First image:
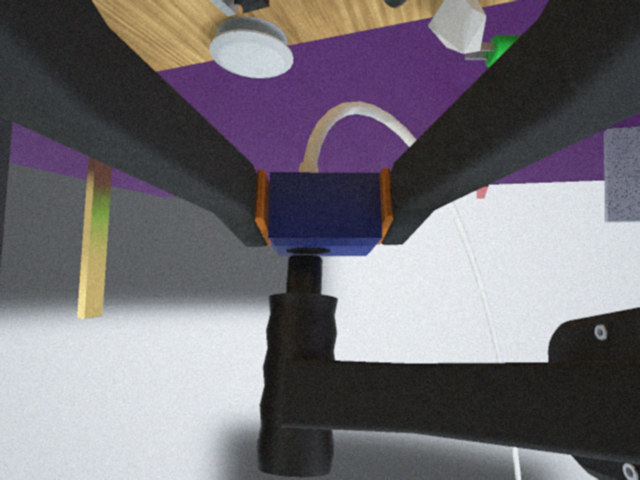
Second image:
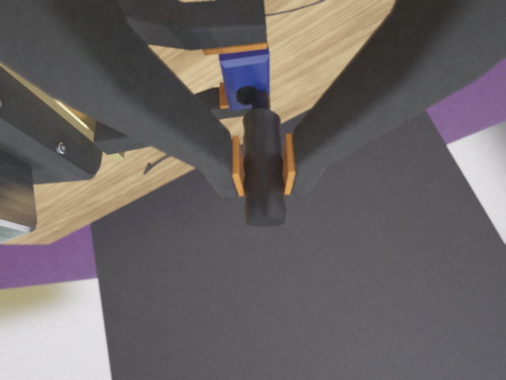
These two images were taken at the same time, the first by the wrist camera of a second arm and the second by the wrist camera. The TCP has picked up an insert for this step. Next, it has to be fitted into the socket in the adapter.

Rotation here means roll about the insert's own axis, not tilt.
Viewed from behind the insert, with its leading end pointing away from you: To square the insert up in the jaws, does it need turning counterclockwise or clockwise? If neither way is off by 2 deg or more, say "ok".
Clockwise

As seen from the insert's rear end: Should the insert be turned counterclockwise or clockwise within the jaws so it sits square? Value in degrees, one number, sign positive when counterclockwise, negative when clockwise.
-8

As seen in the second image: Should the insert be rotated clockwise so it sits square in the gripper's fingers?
Yes
